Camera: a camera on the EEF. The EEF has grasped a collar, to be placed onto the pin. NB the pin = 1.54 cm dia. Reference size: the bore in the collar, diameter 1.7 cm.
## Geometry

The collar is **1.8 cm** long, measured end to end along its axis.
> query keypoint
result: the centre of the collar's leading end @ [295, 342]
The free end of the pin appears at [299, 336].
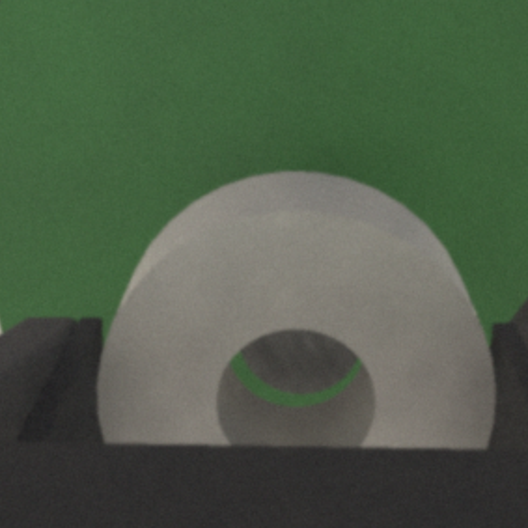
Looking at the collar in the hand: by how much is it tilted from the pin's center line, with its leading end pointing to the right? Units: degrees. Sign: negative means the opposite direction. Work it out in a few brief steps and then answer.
Leading end at [295, 342]
10 mm back along its center line: [295, 373]
If it were straight, that would be at [289, 373]
The difference has a component of 6.6 px to the right
At about 8.84 px/mm, that's 6.6 / 8.84 = 0.7 mm
Its back end leans asin(0.7 / 10) = 4° that way, so its leading end points to the left
Answer: -4
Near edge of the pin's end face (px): [312, 279]
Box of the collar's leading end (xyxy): [121, 171, 469, 497]
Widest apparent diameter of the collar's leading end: 349 px
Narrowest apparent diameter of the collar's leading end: 325 px
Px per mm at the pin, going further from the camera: 7.6
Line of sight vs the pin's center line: 21 deg
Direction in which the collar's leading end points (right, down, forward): [0.02, -0.32, 0.95]
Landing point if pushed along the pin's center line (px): [297, 334]
